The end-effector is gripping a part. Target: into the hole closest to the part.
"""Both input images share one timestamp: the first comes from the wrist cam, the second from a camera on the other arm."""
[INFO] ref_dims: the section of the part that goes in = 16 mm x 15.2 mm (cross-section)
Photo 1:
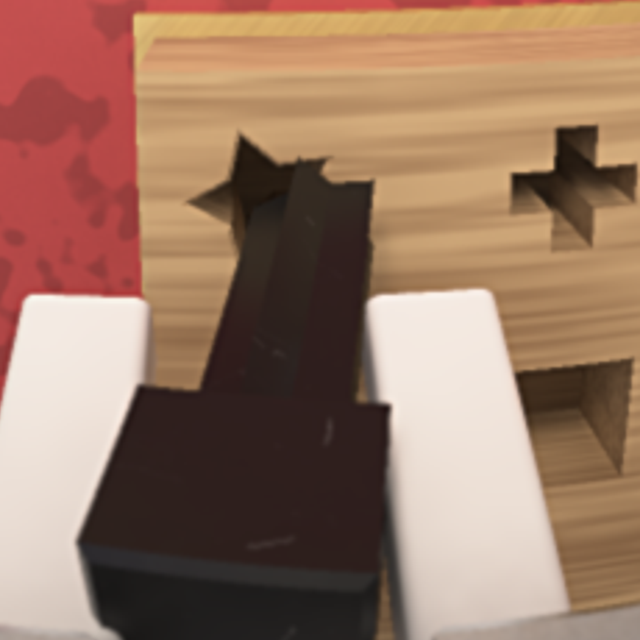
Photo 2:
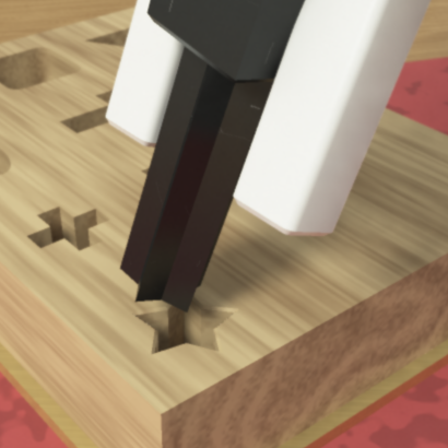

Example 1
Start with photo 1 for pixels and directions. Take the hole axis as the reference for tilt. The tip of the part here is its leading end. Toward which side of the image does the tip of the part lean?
Right
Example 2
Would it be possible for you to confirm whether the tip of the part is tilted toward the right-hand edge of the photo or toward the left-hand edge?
It is tilted toward the right-hand edge.
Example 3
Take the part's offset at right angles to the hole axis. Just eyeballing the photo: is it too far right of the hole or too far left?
It's too far right.
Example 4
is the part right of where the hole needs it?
yes
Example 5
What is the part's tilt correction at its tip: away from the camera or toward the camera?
The tip needs 13° away from the camera.
